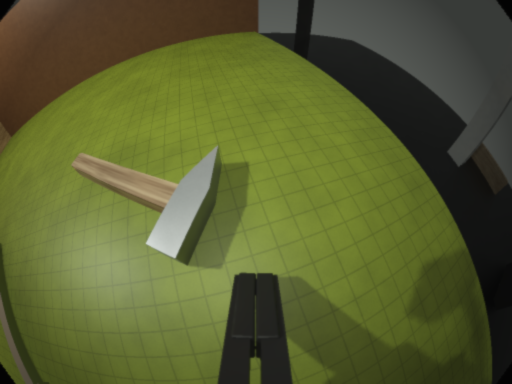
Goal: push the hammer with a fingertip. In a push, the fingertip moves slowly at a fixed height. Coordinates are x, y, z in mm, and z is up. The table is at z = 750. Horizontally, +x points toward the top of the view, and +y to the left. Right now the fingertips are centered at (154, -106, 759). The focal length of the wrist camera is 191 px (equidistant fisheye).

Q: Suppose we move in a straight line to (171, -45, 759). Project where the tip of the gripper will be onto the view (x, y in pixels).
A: (157, 249)

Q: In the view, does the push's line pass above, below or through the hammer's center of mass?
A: Below it

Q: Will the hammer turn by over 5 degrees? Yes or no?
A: Yes

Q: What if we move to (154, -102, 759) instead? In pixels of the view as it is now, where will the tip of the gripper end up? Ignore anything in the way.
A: (249, 285)

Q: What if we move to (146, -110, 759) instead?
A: (264, 299)
